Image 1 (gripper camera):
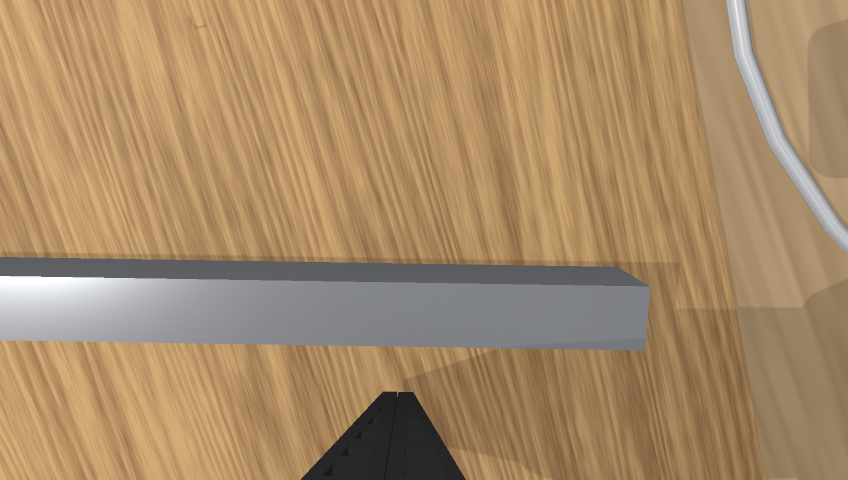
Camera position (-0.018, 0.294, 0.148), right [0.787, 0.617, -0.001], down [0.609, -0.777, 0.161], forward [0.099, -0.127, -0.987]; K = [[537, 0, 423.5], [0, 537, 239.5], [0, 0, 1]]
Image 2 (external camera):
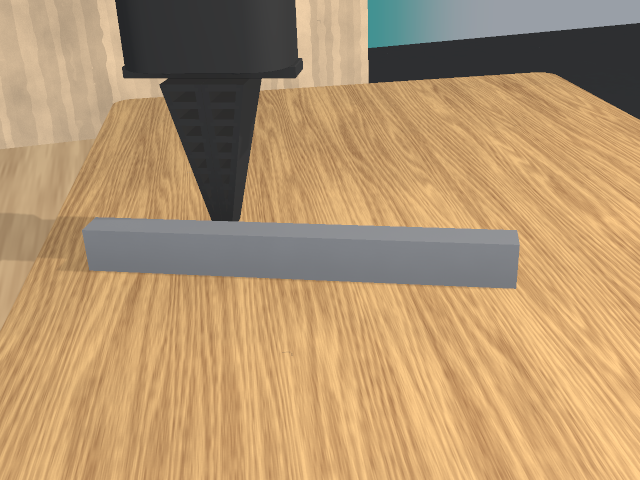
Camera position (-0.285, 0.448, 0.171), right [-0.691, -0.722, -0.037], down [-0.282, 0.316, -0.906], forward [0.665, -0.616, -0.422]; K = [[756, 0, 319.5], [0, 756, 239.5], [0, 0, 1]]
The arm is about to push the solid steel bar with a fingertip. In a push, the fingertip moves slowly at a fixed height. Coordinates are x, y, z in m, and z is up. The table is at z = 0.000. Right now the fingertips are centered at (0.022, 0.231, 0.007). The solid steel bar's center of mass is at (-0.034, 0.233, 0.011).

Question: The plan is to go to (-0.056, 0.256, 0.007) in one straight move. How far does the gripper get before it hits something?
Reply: About 0.021 m
